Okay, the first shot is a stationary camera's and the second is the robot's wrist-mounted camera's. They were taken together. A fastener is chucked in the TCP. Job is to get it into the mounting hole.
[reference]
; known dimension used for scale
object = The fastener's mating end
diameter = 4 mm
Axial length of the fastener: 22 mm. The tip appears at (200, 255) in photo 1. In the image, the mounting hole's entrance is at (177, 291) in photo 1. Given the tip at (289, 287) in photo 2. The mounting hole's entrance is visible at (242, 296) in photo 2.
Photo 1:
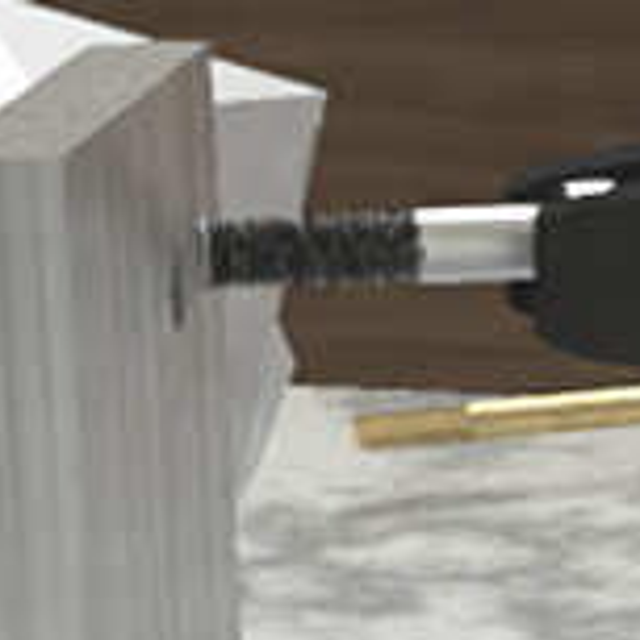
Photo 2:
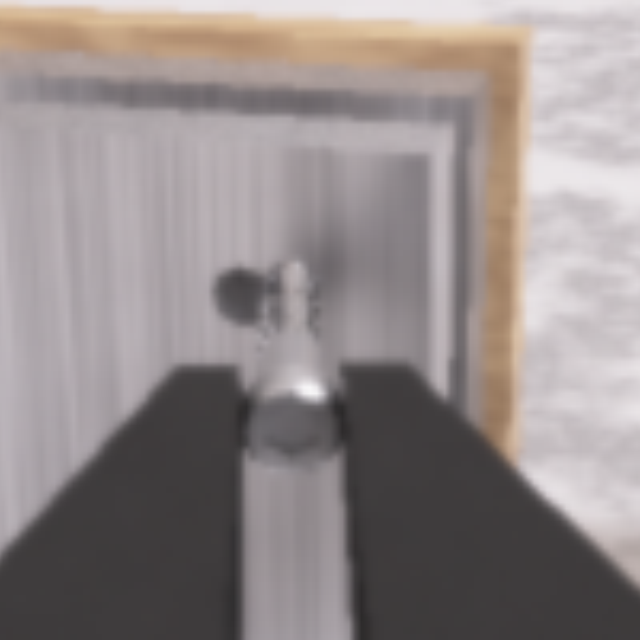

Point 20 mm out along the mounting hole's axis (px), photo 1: (558, 284)
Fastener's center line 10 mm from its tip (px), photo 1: (386, 247)
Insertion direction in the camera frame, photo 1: [-0.99, -0.01, 0.15]
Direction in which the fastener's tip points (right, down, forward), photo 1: [-0.99, 0.06, -0.12]
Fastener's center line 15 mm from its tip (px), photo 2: (291, 379)
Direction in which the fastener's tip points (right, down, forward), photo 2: [0.03, -0.45, 0.89]
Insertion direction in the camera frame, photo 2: [0.30, -0.42, 0.86]
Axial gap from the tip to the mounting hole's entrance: 0.6 mm
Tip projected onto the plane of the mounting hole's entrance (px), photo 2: (291, 284)
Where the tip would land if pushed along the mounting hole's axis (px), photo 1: (188, 255)
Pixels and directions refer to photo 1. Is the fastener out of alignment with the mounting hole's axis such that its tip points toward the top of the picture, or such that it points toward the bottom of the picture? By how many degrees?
1 degree down
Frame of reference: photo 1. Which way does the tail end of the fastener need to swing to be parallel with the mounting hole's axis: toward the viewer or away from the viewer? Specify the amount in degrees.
16 degrees toward
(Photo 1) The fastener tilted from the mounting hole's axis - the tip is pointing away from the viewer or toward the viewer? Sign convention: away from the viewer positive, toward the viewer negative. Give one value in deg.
-16
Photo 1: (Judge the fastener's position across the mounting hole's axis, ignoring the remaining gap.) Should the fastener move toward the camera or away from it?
toward
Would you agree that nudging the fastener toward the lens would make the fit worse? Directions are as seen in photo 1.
No
